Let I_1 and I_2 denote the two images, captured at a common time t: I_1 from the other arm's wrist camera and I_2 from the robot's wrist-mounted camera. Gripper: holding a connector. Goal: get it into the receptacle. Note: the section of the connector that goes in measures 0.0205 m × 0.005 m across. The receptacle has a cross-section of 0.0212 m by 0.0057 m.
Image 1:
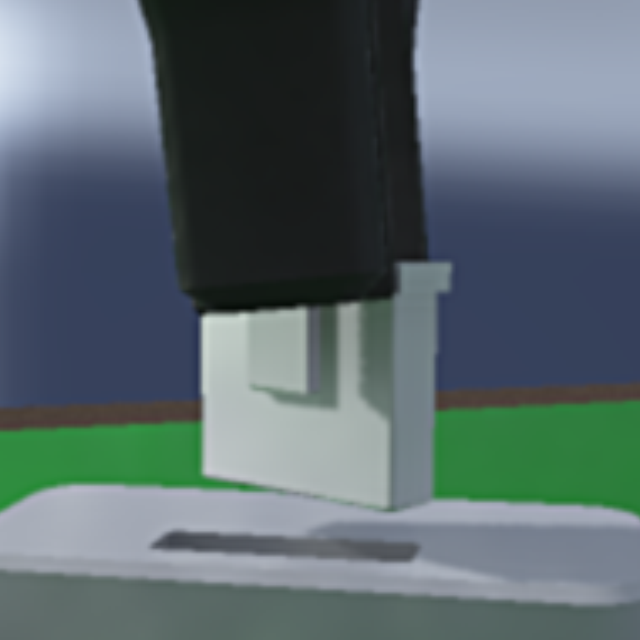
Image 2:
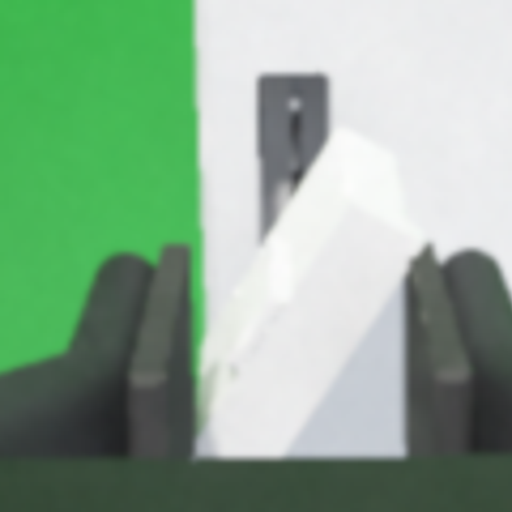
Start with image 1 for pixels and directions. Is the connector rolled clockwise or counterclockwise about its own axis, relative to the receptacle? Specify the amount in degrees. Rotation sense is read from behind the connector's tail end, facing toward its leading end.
clockwise, 32°
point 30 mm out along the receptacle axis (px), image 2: (278, 382)
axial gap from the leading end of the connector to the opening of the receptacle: 4.6 mm
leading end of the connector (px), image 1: (312, 489)
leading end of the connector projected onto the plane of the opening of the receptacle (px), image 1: (312, 546)
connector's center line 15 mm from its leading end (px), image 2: (299, 339)

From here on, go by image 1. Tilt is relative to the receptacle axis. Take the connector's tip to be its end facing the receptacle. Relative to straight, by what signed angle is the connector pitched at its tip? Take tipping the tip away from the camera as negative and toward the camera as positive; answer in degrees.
+2°
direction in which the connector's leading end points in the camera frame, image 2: [0.02, -0.32, 0.95]
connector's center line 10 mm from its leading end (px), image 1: (312, 362)

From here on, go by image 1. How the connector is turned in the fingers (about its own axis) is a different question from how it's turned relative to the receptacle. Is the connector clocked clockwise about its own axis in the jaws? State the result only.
yes
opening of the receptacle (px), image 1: (284, 546)
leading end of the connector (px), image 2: (297, 251)
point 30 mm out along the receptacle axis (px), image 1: (280, 154)
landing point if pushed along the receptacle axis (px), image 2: (299, 228)
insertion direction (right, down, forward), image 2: [0.06, -0.32, 0.95]
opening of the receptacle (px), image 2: (294, 202)
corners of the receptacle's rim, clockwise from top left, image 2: (255, 71), (330, 71), (332, 326), (261, 325)
